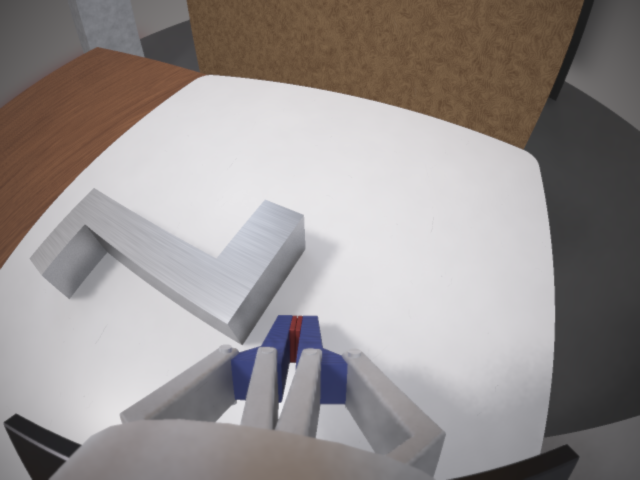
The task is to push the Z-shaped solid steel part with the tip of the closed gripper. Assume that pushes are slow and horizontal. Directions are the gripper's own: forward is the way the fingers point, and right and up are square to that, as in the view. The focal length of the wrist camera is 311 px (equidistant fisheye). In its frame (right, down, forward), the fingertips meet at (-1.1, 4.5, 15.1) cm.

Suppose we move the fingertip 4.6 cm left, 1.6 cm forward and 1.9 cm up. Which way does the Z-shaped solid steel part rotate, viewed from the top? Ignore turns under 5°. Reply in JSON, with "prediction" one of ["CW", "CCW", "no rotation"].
{"prediction": "no rotation"}
